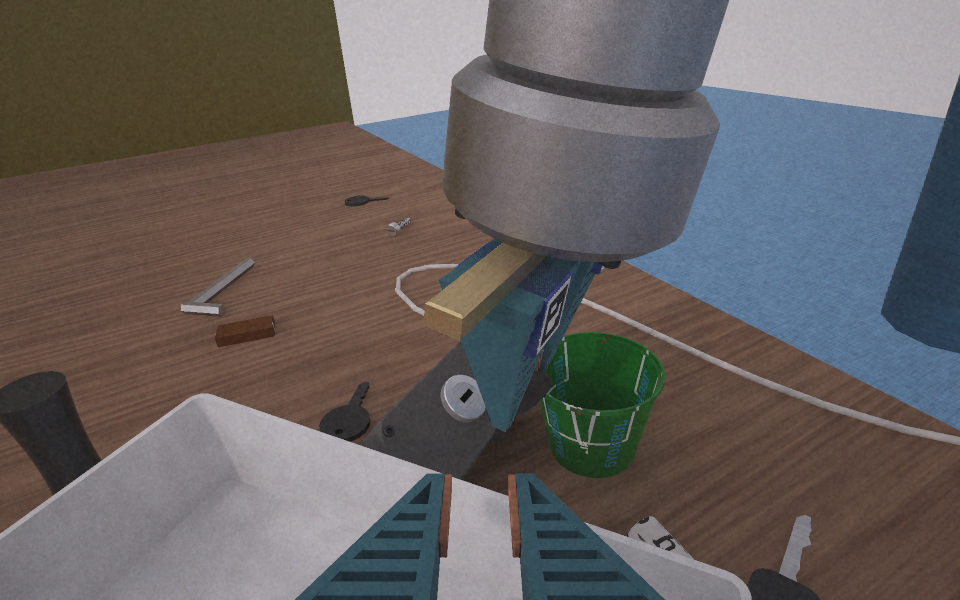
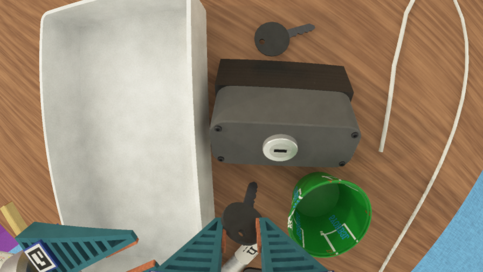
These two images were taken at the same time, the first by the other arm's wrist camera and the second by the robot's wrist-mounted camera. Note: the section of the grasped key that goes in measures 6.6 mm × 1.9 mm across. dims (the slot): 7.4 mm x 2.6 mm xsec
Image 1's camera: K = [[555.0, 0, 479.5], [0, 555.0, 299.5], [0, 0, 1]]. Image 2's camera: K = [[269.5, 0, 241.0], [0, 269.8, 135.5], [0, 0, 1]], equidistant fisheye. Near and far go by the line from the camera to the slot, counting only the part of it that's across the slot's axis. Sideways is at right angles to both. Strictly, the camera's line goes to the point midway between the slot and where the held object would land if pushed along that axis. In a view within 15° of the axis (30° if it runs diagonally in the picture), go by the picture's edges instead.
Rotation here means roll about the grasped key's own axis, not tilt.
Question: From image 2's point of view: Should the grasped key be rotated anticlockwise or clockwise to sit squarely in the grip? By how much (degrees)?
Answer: Anticlockwise, 28°

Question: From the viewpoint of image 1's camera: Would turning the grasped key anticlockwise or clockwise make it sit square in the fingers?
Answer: Anticlockwise

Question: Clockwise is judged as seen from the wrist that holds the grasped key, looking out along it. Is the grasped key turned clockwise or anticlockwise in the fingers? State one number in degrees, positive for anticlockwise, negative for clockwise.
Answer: -28

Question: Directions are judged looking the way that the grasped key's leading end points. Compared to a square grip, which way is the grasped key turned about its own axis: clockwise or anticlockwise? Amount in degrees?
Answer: Clockwise, 28°
